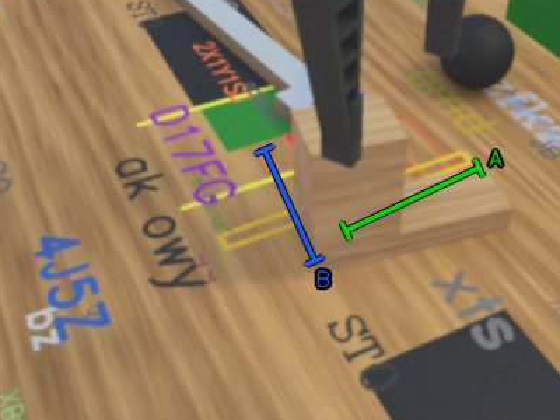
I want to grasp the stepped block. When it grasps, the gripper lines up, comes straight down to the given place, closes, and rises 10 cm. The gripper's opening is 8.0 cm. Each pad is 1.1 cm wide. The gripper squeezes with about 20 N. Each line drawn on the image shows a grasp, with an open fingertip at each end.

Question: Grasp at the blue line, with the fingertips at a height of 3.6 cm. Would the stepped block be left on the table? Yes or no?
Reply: Yes
